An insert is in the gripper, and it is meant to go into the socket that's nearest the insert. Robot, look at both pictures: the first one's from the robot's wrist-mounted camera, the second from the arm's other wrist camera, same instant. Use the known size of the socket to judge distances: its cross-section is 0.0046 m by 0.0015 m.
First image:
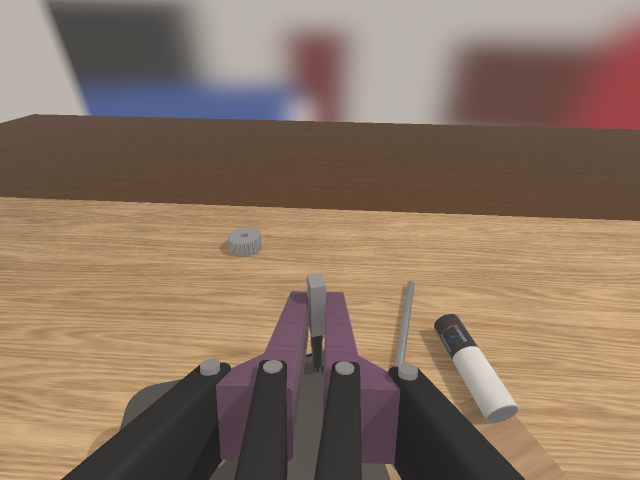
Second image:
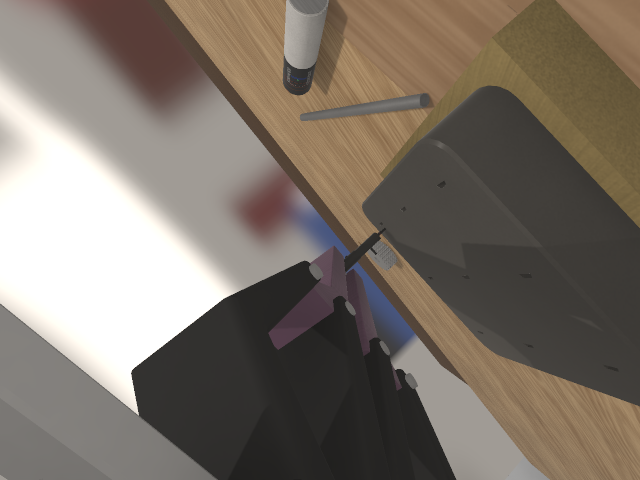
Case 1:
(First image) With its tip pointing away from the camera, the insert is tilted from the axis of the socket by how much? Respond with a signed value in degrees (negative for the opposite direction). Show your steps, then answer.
Tip at [316, 369]
50 mm back along its center line: [316, 291]
If it were straight, that would be at [316, 291]
The difference has a component of 0.3 px toward the camera
At about 1.78 px/mm, that's 0.3 / 1.78 = 0.2 mm
Its rear end leans asin(0.2 / 50) = 0° that way
Final answer: 0
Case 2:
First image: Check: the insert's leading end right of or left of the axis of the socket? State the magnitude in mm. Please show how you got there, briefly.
Tip at [316, 369], socket at [322, 369]
Gap along the axis ≈ 0.1 mm
Pushed straight in, it lands at [316, 369]
Its miss has a component of 6.1 px left
Scale that way ≈ 2.09 px/mm
Offset = 6.1 / 2.09 = 2.9 mm
Final answer: left, 2.9 mm
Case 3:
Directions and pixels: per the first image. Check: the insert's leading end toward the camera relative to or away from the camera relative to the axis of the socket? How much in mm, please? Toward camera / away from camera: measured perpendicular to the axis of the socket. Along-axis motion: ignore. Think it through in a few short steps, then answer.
The first image: tip at [316, 369], socket at [322, 369]
The second image: tip at [384, 228], socket at [381, 224]
Let g be the gap along the axis, d the offset away from the first image's camera, and s the offset to the right in the first image
s ≈ -2.9 mm
In the first image it looks 0.2 mm out along the axis: 0.56 g + 0.83 d + 0.01 s = 0.2
In the second image it looks 0.4 mm out along the axis: 0.95 g + 0.31 d - 0.09 s = 0.4
Solving: g = 0.1 mm, d = 0.2 mm
Final answer: away, 0.2 mm
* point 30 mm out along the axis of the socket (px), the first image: [323, 327]
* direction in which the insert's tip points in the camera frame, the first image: [-0.01, 0.82, 0.57]
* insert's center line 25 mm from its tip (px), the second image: [347, 263]
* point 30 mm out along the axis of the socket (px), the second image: [335, 266]
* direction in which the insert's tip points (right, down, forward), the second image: [0.73, -0.66, 0.16]
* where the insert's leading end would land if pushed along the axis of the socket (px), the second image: [384, 228]
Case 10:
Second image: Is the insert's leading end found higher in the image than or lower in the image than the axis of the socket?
lower
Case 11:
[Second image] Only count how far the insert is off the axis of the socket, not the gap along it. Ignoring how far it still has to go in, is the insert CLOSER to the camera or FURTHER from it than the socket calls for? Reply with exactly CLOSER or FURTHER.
FURTHER
